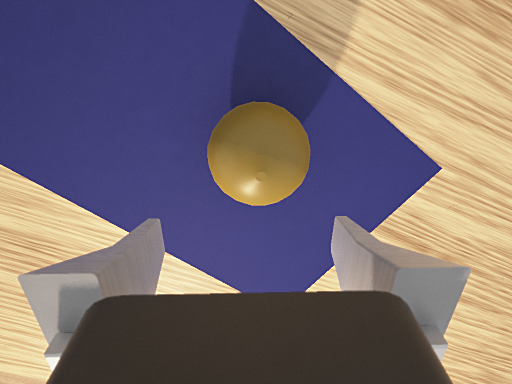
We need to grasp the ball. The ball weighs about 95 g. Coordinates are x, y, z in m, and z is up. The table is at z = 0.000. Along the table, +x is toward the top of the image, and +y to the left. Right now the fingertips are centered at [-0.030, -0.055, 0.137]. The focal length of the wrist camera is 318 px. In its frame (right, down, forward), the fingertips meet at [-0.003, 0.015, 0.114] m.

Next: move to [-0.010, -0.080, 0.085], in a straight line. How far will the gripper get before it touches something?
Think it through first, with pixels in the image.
Path of the gripper's tip: [248, 234] to [298, 134]
Height above the table: 0.137 m to 0.085 m
Nothing is in the way.
Answer: All the way
